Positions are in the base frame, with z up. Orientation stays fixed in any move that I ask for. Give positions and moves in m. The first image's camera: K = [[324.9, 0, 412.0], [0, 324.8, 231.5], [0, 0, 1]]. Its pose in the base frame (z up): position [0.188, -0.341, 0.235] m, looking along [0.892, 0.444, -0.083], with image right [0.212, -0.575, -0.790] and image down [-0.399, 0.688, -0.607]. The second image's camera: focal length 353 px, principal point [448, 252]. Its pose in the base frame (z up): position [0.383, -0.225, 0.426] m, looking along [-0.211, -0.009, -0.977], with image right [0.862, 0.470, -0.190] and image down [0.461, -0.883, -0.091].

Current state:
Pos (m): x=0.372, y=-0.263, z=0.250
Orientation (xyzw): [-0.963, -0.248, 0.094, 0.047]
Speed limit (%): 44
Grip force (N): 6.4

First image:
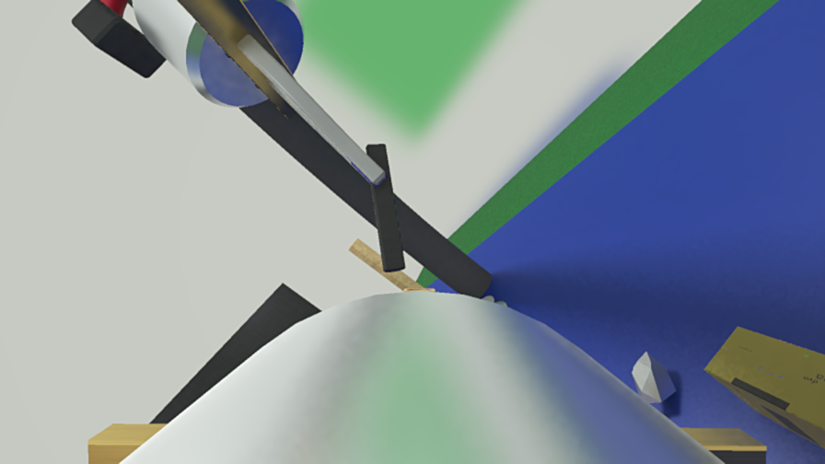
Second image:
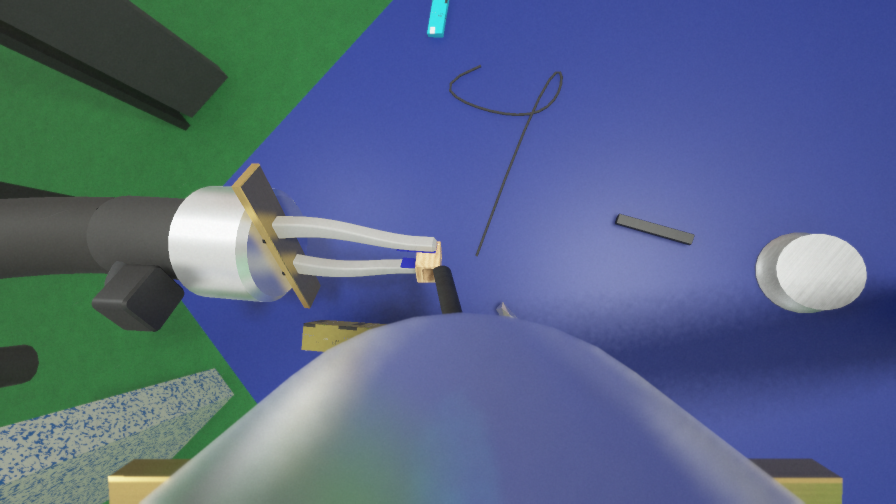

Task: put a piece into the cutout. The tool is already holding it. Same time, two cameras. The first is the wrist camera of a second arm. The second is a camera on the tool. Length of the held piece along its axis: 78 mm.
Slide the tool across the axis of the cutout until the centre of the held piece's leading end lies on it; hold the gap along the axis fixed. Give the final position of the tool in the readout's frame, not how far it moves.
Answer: x=0.367, y=-0.276, z=0.241
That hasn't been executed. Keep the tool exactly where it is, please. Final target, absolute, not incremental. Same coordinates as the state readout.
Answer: x=0.372, y=-0.263, z=0.250
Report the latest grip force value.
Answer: 6.4 N
